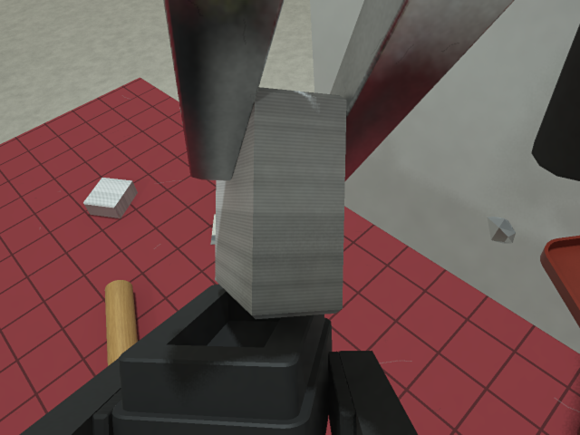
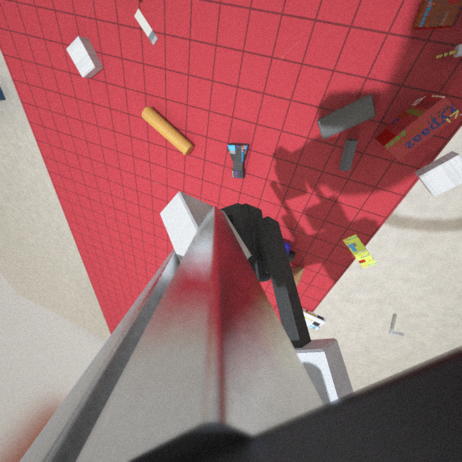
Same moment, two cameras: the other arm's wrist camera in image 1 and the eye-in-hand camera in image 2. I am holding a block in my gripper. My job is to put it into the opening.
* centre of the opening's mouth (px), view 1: [242, 313]
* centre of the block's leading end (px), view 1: [269, 297]
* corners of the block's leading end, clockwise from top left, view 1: [219, 284], [278, 281], [335, 313], [255, 319]
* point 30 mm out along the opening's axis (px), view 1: [233, 153]
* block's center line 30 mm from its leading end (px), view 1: [271, 137]
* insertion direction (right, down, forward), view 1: [0.04, 0.99, 0.10]
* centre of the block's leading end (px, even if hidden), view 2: [228, 240]
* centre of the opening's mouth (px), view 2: [224, 244]
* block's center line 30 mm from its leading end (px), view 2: [188, 230]
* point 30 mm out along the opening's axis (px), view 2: [184, 241]
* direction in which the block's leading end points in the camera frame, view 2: [0.56, 0.19, 0.80]
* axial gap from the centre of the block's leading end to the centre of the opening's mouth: 2.9 mm
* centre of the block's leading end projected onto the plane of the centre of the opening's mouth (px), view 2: [231, 241]
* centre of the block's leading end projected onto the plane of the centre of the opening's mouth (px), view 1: [270, 311]
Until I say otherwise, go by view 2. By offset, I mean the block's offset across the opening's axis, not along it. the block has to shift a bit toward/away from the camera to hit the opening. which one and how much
away, 4.8 mm
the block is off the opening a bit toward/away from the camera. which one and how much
toward, 4.8 mm
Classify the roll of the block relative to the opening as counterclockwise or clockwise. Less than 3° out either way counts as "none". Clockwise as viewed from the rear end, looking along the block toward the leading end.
counterclockwise
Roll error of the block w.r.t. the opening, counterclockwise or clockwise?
counterclockwise
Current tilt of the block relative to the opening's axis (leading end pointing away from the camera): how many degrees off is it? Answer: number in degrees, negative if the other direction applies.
1
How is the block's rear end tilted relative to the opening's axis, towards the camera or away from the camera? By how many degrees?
towards, 1°
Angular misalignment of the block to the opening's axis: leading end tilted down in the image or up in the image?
down
